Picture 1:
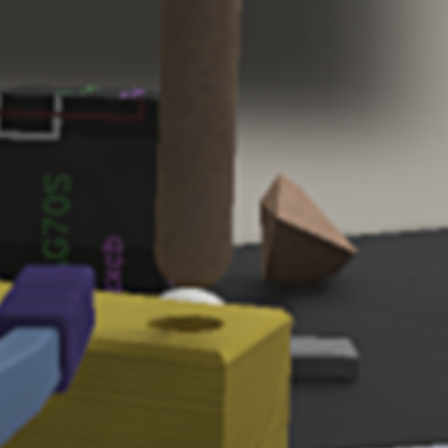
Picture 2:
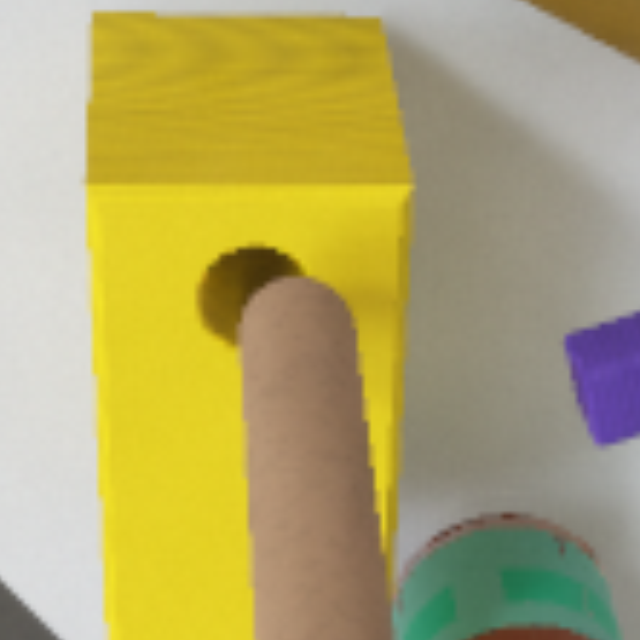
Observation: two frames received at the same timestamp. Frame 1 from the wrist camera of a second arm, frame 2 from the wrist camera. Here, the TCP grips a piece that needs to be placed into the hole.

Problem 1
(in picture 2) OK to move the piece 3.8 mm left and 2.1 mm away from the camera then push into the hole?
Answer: Yes. It's already straight, so go ahead.
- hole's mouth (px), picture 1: [185, 322]
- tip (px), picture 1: [192, 288]
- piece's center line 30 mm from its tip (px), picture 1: [199, 84]
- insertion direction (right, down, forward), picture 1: [-0.03, 1.00, 0.03]
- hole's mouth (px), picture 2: [256, 300]
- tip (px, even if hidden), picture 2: [295, 308]
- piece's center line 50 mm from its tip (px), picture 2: [321, 597]
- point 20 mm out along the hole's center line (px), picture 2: [264, 401]
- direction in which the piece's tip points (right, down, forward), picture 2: [-0.09, -0.66, 0.75]
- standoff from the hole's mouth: 6.1 mm
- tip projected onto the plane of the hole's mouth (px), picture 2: [292, 279]
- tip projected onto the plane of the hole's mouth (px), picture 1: [191, 329]

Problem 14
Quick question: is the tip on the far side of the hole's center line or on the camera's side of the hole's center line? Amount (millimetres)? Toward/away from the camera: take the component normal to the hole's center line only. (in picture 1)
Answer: camera's side, 4.2 mm
